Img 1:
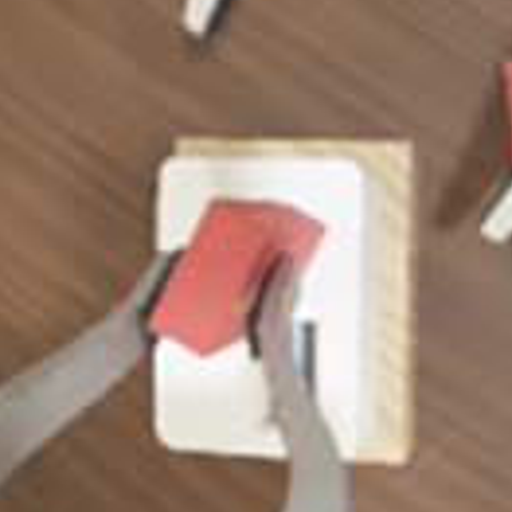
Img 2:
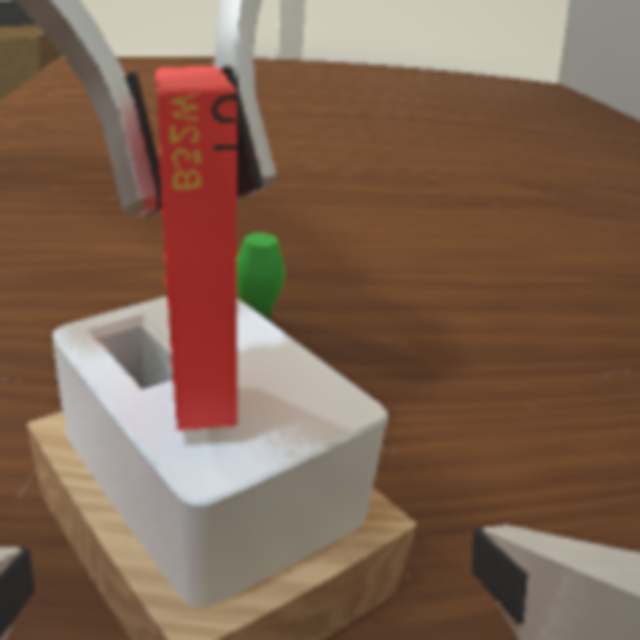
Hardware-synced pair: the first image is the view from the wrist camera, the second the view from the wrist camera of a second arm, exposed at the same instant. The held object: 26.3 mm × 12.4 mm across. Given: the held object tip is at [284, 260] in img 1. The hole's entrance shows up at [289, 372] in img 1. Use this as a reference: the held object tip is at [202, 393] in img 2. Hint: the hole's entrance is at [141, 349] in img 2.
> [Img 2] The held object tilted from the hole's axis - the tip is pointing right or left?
Right
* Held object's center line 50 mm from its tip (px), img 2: [194, 168]
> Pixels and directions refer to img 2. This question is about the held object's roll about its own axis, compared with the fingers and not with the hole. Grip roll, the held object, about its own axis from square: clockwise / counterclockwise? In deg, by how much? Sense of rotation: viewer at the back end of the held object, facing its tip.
Clockwise, 27°
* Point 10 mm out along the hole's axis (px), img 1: [280, 377]
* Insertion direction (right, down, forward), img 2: [-0.04, 0.88, 0.48]
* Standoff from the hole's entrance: 4 mm
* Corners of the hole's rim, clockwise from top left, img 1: [264, 316], [315, 319], [314, 426], [264, 423]
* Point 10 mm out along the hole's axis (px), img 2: [139, 314]
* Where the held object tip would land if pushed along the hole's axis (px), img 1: [288, 260]
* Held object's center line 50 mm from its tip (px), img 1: [231, 273]
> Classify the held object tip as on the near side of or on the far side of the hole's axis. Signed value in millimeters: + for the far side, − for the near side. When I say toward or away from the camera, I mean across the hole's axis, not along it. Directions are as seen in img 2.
-24
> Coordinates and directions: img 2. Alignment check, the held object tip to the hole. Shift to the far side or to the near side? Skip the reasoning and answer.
Far side
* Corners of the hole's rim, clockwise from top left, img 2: [95, 331], [140, 318], [191, 368], [142, 384]
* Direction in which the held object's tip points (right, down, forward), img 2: [0.00, 0.89, 0.46]
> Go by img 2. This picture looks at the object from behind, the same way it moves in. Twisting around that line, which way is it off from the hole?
Clockwise.
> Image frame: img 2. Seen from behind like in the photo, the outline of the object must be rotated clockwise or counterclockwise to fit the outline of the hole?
counterclockwise
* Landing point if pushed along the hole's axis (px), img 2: [202, 407]
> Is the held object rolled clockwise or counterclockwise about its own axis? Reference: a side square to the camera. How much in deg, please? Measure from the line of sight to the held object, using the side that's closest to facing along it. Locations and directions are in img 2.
Counterclockwise, 3°
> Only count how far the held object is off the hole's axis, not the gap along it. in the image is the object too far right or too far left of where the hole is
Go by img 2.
too far right
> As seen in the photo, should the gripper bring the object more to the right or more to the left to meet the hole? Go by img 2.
It should bring it more to the left.
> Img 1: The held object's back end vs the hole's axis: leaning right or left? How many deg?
Right, 1°
